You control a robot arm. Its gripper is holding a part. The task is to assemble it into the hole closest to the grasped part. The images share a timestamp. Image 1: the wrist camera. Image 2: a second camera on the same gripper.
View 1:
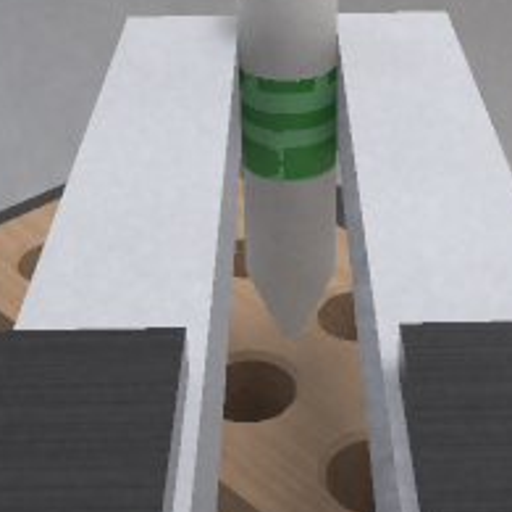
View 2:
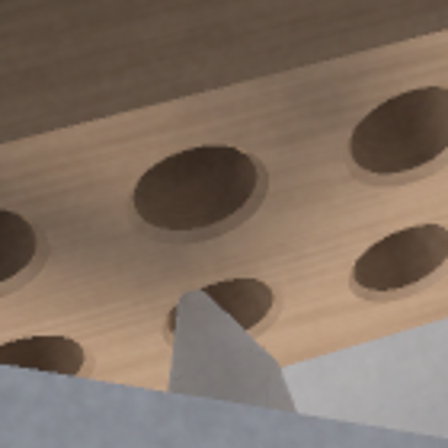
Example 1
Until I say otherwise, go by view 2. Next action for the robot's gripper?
Move the part 4.3 mm right and 4.4 mm toward the camera. Then guide it straight in.
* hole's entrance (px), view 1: (249, 384)
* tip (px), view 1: (292, 332)
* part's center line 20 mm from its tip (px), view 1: (290, 204)
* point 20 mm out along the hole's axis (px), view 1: (244, 262)
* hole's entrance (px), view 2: (199, 197)
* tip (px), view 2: (192, 298)
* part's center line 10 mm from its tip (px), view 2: (222, 379)
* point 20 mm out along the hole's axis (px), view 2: (260, 359)
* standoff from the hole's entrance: 8.3 mm
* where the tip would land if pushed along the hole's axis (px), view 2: (168, 234)
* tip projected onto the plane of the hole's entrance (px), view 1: (292, 381)

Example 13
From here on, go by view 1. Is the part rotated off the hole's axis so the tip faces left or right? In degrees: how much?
0°
